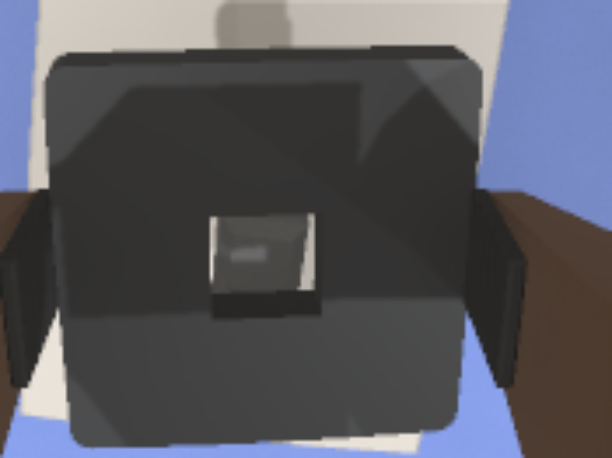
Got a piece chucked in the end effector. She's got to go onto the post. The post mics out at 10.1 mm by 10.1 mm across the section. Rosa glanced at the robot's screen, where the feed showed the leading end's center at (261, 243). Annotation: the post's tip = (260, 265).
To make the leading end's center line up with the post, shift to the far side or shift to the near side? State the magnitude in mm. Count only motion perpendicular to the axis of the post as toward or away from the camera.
4.4 mm to the far side
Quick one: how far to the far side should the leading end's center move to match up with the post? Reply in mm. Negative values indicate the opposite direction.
4.4
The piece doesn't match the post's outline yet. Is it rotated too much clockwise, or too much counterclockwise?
It's rotated too much counterclockwise.
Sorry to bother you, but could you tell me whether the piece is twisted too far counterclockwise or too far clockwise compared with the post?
Counterclockwise
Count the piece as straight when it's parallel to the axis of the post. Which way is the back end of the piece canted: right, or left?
It's canted right.
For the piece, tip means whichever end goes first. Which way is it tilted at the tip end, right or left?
left
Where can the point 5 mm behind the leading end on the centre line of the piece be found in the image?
(265, 262)
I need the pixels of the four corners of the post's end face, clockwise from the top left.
(233, 235), (293, 241), (285, 294), (227, 288)
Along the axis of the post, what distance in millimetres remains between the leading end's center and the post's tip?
4.0 mm
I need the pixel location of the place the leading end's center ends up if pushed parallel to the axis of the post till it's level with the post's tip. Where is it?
(260, 229)
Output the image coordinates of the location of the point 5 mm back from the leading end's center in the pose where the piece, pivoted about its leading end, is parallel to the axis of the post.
(262, 262)
